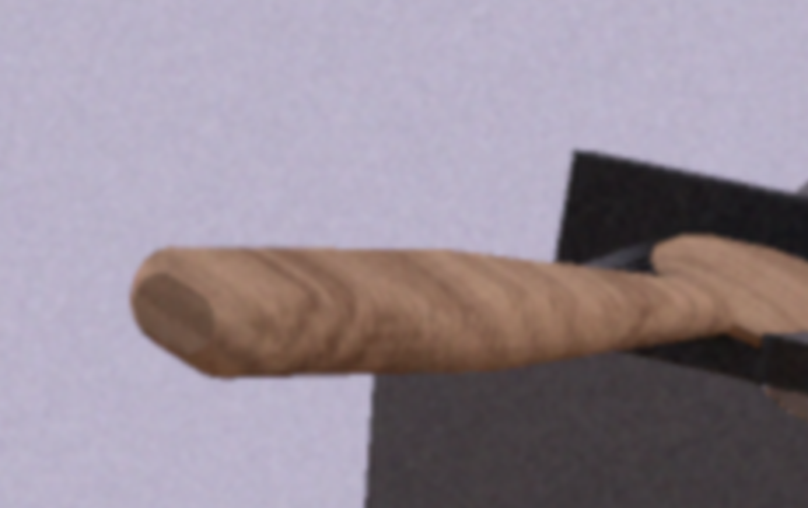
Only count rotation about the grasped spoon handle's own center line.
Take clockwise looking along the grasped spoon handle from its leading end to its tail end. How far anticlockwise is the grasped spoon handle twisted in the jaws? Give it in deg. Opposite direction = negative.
-18
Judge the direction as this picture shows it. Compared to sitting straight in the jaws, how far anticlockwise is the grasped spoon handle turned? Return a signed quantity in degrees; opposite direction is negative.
-18
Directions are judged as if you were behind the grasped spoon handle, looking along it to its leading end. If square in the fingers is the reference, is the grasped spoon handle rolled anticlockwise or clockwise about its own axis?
Anticlockwise
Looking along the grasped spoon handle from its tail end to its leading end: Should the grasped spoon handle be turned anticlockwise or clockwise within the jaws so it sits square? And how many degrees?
18° clockwise
